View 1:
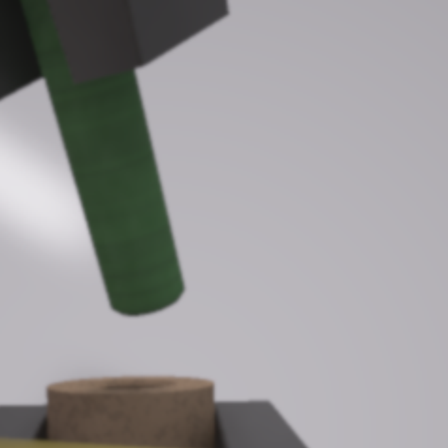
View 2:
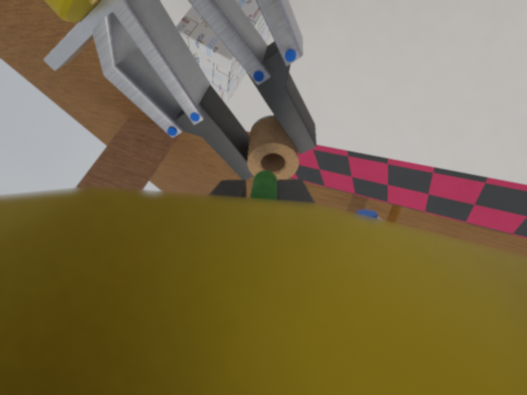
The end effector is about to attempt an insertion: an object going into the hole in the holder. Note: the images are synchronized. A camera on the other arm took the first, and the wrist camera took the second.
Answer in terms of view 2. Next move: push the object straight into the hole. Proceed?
Not yet. Tilt the object's back end 24° to the far side, pivoting on its tip. Shift the object 3.6 mm right. Then guide it straight in.
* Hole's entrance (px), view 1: [130, 383]
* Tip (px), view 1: [149, 302]
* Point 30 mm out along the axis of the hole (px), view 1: [125, 179]
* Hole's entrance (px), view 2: [273, 163]
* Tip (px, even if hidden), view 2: [265, 181]
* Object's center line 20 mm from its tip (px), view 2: [263, 197]
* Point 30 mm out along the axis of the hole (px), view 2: [272, 209]
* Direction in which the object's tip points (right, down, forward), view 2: [0.04, -0.40, 0.92]
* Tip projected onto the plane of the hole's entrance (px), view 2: [265, 164]
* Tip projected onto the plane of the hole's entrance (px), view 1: [150, 384]
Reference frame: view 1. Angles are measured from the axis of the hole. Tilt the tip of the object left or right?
Left
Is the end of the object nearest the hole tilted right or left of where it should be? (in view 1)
right
